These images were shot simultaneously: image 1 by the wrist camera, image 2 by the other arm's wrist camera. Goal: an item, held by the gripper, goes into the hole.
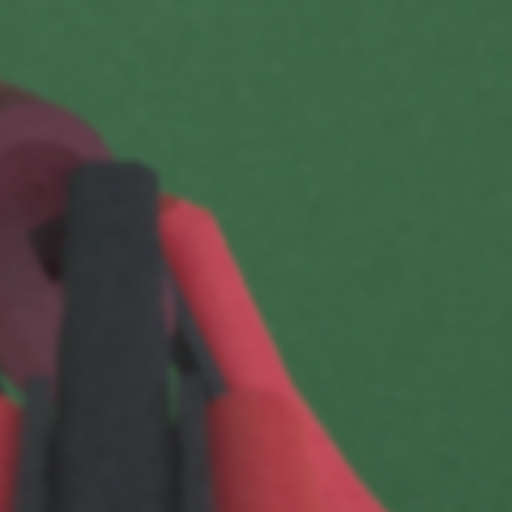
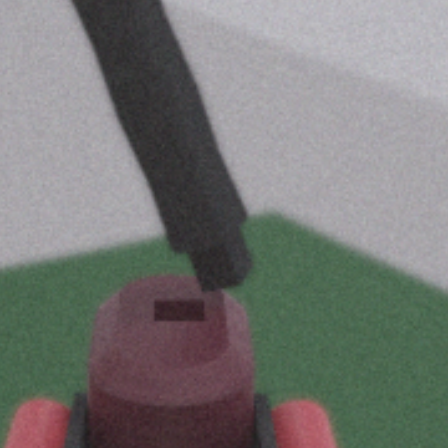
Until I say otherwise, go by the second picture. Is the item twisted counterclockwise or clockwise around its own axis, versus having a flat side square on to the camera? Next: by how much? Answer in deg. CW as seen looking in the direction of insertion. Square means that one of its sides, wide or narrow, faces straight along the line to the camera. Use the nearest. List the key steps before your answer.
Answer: Across its tip, its midline runs from (210, 282) to (248, 275)
Square to the camera, that would run from (209, 287) to (249, 270)
So it's rolled about 29° clockwise
=> Clockwise, 29 degrees

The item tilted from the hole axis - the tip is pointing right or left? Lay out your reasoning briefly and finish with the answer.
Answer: Tip at (229, 279)
20 mm back along its center line: (150, 81)
If it were straight, that would be at (232, 66)
The difference has a component of 82.5 px left
At about 11.54 px/mm, that's 82.5 / 11.54 = 7.1 mm
Its back end leans asin(7.1 / 20) = 21° that way, so its tip points right
=> Right

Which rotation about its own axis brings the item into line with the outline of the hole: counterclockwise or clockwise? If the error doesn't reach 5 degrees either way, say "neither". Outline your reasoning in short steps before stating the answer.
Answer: Across its tip, its midline runs from (210, 282) to (248, 275)
Matched to the hole, that would run from (209, 286) to (249, 271)
So it's rolled about 23° clockwise
=> Counterclockwise

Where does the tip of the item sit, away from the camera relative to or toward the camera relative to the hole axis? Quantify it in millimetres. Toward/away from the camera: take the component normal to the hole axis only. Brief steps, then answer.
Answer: The second picture: tip at (229, 279), hole at (179, 310)
The first picture: tip at (113, 185), hole at (65, 244)
Let g be the gap along the axis, d the offset away from the second picture's camera, and s the offset to the right in the second picture
s ≈ 4.5 mm
In the second picture it looks 2.9 mm out along the axis: 0.91 g + 0.41 d - 0.01 s = 2.9
In the first picture it looks 0.3 mm out along the axis: 0.37 g - 0.8 d + 0.47 s = 0.3
Solving: g = 1.8 mm, d = 3.1 mm
=> Away, 3.1 mm
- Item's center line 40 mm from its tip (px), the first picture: (113, 448)
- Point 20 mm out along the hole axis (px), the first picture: (164, 311)
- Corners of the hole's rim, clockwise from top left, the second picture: (154, 300), (203, 300), (205, 320), (153, 320)
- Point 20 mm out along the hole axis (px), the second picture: (180, 94)
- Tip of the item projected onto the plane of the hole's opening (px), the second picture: (229, 297)
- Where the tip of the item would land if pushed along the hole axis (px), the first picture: (104, 180)

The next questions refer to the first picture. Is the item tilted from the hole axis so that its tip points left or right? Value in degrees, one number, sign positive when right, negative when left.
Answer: 19

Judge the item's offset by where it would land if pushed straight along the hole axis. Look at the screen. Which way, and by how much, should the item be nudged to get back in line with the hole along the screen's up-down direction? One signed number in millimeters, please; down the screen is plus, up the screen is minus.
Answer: +4.5 mm

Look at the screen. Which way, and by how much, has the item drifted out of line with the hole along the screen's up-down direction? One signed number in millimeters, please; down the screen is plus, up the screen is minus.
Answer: -4.5 mm

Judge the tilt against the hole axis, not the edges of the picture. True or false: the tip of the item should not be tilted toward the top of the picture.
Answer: True

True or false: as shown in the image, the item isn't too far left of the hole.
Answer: True

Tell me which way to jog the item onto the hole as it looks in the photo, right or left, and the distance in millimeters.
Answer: Left, 2.9 millimeters
